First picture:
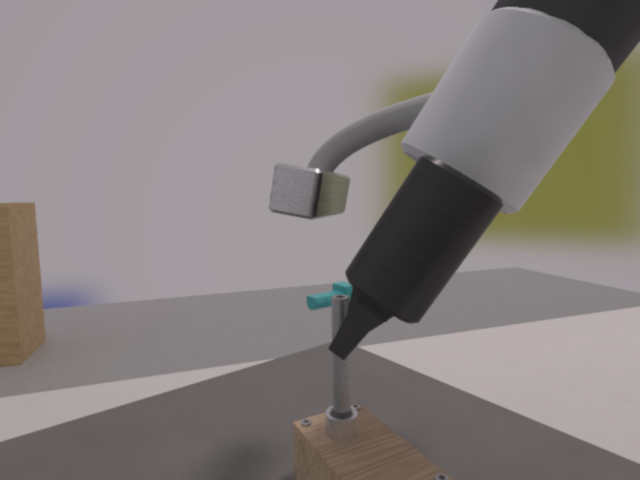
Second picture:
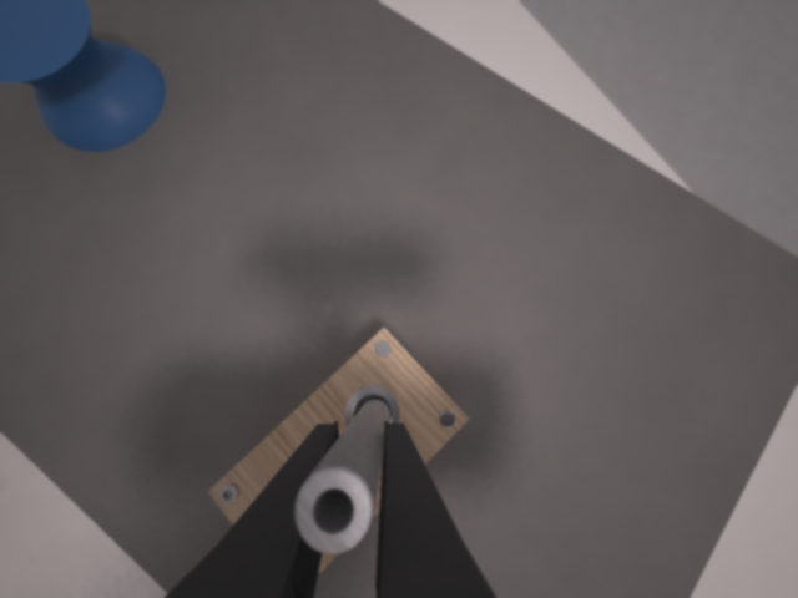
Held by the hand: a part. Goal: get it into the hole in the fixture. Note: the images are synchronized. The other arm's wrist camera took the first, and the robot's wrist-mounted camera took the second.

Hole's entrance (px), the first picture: (341, 412)
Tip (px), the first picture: (341, 408)
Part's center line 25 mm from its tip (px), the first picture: (341, 363)
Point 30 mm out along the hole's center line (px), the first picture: (340, 357)
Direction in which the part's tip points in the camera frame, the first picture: [0.02, 1.00, 0.09]
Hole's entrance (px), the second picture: (372, 414)
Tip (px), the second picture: (374, 415)
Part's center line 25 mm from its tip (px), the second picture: (366, 435)
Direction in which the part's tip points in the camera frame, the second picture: [0.00, 0.18, 0.98]
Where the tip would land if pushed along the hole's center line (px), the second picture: (375, 414)
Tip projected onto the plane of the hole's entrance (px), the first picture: (341, 411)

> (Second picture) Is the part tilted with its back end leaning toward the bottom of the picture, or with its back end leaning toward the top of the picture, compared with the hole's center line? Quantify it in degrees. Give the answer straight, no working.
0°

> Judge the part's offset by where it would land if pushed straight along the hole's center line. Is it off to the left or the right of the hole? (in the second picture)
right
